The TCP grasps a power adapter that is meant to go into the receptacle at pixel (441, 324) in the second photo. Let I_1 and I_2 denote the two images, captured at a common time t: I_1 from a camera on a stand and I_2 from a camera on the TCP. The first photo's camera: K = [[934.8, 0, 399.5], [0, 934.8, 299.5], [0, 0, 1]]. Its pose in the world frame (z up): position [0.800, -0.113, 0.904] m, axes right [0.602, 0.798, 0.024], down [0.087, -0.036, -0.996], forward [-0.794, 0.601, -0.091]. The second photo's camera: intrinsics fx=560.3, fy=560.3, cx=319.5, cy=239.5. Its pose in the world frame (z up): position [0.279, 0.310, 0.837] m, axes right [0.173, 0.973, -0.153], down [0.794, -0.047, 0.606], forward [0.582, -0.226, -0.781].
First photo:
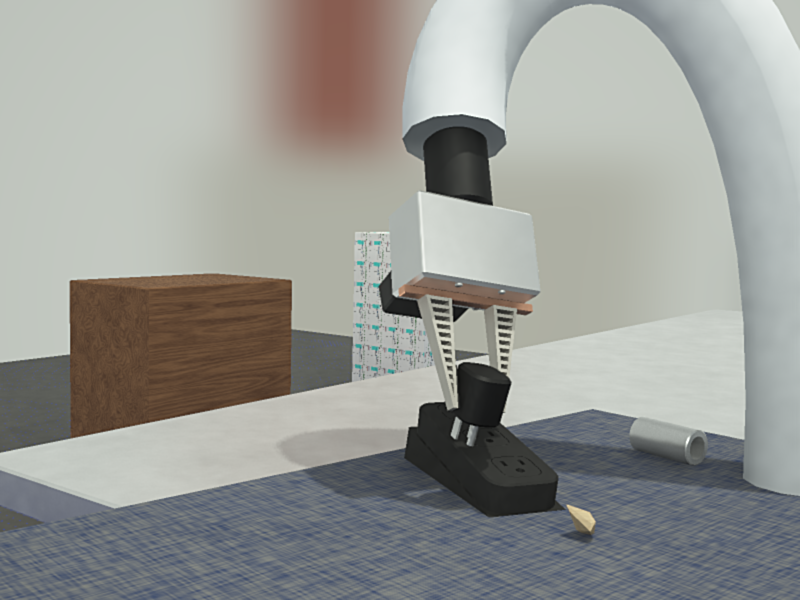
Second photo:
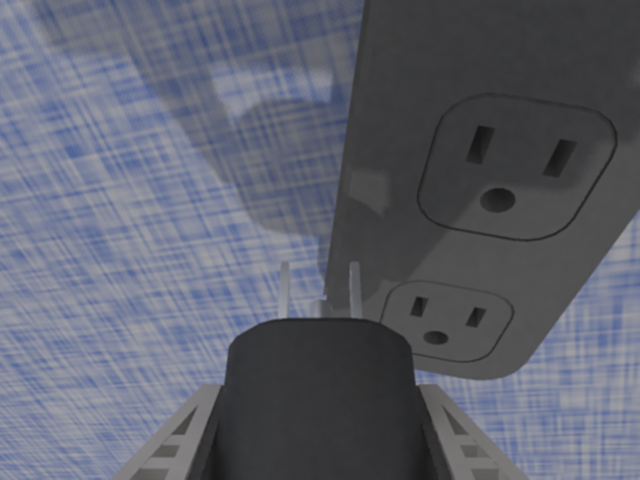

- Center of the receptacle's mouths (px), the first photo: [516, 466]
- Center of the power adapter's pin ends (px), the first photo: [465, 441]
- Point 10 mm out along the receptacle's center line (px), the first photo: [518, 452]
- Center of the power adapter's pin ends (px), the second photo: [319, 287]
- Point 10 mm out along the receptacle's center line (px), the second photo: [440, 363]
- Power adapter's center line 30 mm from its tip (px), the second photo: [319, 440]
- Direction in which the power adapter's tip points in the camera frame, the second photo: [0.00, -0.75, 0.66]
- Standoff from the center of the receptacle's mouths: 10.4 mm
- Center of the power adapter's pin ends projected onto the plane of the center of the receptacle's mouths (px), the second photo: [328, 247]
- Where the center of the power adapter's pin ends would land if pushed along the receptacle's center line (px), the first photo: [464, 456]
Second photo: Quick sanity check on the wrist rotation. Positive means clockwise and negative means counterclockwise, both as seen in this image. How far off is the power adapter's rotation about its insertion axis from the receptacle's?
-4°
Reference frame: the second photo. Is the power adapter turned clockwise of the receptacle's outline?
No.
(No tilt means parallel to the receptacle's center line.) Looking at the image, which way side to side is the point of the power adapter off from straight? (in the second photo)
Left
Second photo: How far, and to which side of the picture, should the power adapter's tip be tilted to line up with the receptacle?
10° to the right
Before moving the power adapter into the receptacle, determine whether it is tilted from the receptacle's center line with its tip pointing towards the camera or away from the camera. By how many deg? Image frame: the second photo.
Towards, 1 deg
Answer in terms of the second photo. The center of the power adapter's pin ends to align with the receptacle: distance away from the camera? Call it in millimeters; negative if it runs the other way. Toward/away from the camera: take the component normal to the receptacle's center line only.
+22.6
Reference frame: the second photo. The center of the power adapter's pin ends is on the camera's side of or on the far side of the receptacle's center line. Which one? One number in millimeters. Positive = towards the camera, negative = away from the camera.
+22.6
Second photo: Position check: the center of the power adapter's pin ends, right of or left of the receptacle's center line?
Left
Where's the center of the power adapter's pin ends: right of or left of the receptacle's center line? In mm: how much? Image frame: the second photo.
Left, 26.1 mm
